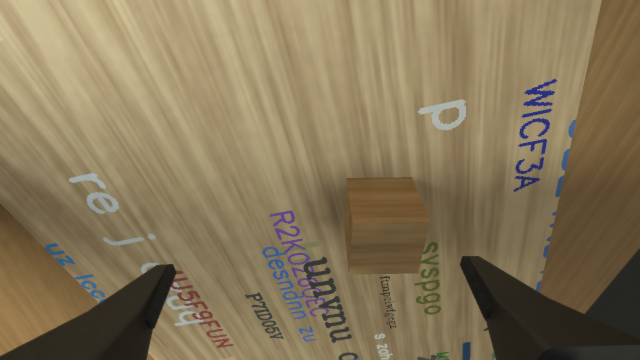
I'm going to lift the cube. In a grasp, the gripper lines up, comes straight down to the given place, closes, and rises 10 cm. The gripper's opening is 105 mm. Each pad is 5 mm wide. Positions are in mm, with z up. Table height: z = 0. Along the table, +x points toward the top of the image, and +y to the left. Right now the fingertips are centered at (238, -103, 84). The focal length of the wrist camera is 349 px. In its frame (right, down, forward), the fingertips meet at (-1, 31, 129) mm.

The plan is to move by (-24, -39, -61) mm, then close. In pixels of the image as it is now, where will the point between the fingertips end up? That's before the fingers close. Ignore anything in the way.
(386, 206)

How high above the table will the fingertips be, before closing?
23 mm

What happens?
It's held firmly, and lifts cleanly.
